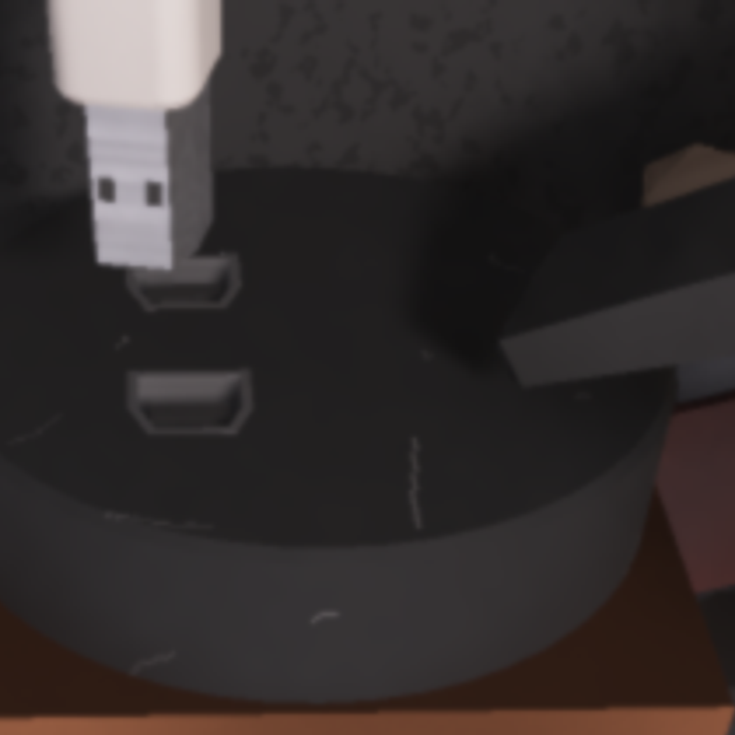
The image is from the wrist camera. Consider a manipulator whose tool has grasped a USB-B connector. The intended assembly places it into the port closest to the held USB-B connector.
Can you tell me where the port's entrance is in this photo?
(190, 402)
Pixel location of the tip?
(148, 242)
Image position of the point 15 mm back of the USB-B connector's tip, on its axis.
(136, 27)
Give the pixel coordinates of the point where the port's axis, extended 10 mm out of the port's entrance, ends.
(191, 280)
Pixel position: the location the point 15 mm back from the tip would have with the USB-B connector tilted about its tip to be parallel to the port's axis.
(146, 22)
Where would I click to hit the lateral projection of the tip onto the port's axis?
(192, 248)
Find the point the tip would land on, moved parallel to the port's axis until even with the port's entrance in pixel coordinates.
(150, 395)
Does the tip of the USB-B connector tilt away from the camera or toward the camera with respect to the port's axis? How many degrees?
away, 2.8°
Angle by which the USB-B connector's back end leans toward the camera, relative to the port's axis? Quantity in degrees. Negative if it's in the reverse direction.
+2.8
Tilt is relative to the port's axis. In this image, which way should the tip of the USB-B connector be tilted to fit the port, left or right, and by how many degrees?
Left, 2.7 degrees
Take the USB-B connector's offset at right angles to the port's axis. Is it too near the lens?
No
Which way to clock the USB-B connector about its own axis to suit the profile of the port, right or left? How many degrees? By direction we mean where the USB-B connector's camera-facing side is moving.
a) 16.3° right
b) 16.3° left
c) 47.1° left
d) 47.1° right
a
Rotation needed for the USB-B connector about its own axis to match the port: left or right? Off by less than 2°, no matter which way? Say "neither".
right
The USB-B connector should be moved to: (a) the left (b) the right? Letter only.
b
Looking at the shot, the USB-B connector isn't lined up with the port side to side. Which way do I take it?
Right
